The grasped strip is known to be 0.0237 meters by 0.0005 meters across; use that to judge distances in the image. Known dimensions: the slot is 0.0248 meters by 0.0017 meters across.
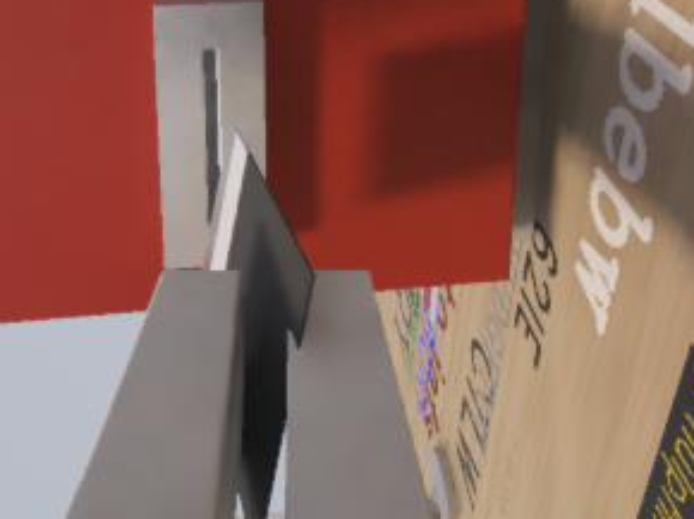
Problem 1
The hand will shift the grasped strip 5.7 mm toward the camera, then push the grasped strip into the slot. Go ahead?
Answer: Not yet. Swing the grasped strip's tail end 9° left and 4° away from the camera, pivoting on its leading end. Roll it 12° counterclockwise, as seen from its tail end. Then make that move, and push it straight in.

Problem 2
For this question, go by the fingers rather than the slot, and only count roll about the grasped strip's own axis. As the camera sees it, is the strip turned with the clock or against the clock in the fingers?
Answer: with

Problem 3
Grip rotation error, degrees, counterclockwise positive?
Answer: -11°

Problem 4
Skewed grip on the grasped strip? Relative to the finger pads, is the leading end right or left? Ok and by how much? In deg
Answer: Left, 16°
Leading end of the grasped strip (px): (214, 213)
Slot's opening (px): (212, 139)
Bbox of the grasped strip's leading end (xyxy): [196, 124, 233, 301]
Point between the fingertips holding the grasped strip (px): (266, 343)
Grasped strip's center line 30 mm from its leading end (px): (272, 385)
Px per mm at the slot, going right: 7.6
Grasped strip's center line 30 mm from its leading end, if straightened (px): (217, 417)
